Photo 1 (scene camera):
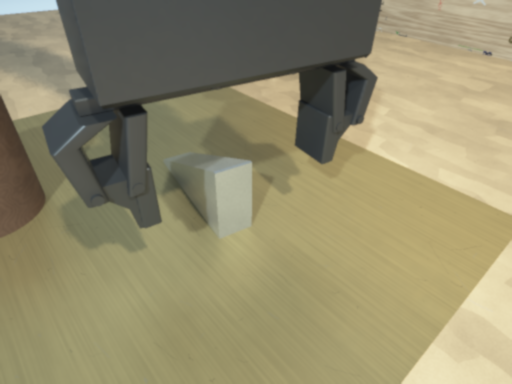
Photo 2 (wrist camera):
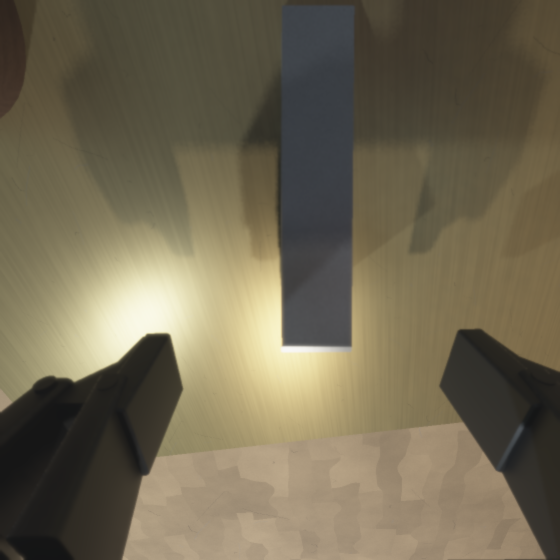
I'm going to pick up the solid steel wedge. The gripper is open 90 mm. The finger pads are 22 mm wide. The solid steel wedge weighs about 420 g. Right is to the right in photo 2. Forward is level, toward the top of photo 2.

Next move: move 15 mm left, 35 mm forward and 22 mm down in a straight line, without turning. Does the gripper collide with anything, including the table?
No.
